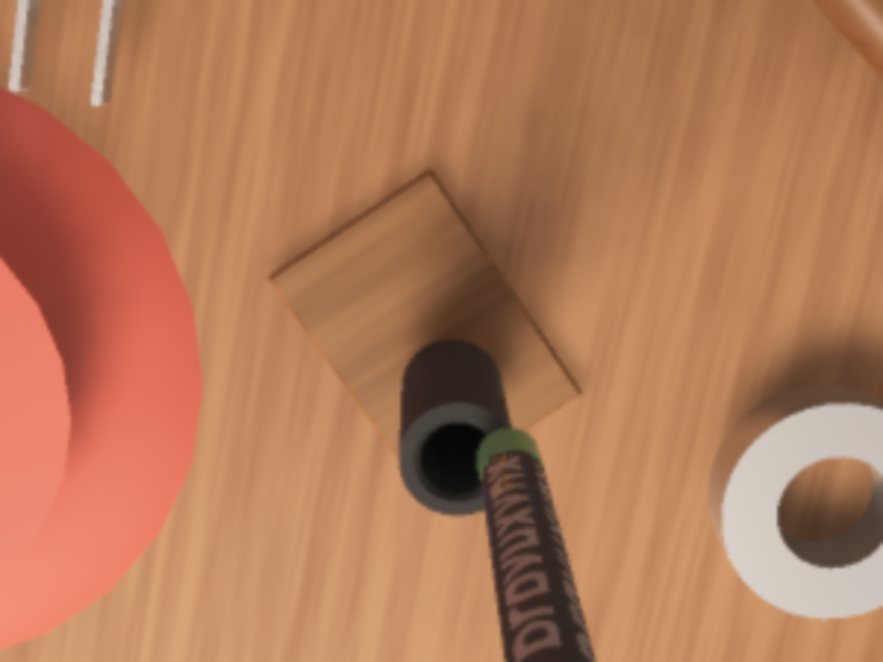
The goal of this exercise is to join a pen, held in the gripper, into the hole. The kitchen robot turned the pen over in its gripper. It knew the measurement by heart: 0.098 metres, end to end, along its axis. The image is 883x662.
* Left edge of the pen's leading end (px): (484, 458)
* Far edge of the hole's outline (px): (463, 495)
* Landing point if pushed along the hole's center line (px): (507, 451)
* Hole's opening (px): (458, 460)
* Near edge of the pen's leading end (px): (505, 432)
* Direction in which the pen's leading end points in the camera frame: [-0.02, -0.20, 0.98]
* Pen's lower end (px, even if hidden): (508, 454)
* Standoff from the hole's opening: 1 mm
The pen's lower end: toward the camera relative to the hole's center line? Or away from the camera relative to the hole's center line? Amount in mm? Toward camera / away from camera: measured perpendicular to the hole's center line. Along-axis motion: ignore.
0 mm
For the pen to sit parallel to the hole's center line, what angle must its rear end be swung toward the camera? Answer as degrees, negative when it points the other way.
0
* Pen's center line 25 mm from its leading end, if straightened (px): (522, 527)
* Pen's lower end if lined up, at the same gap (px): (458, 463)
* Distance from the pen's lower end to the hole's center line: 7 mm
